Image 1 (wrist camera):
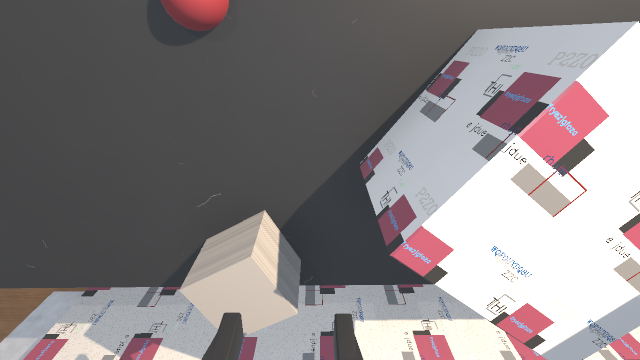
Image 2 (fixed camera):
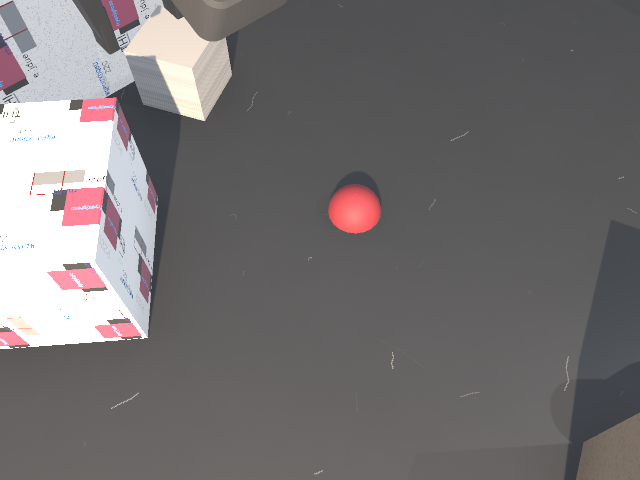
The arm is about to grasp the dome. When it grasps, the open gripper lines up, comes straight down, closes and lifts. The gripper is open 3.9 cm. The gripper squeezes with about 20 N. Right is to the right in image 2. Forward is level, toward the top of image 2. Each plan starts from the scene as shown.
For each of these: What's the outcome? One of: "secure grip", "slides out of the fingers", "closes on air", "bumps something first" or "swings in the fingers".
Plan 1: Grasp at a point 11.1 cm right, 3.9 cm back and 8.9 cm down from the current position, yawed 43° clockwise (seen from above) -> closes on air
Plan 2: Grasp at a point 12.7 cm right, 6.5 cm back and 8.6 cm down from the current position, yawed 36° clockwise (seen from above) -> slides out of the fingers
